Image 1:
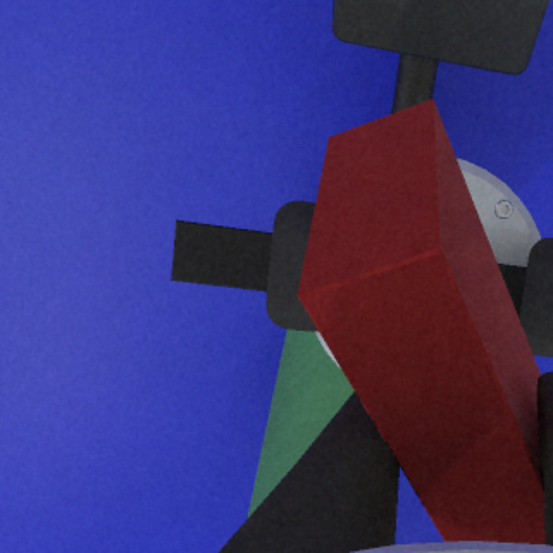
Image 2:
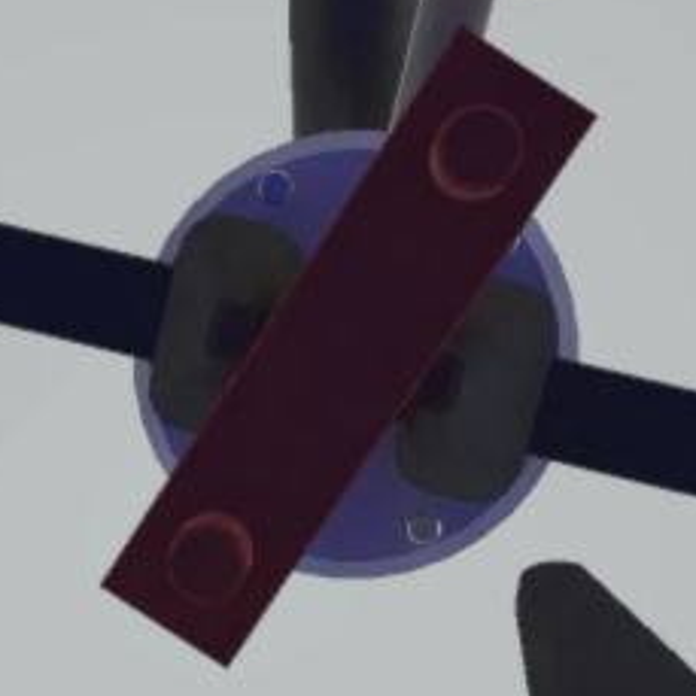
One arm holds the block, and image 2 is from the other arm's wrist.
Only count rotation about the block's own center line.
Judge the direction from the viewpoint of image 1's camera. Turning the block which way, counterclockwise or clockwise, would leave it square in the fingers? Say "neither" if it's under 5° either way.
clockwise

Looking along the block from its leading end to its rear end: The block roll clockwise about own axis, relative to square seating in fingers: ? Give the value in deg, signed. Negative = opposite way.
19

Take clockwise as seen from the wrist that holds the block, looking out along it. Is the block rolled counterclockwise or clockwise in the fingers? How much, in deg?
counterclockwise, 19°
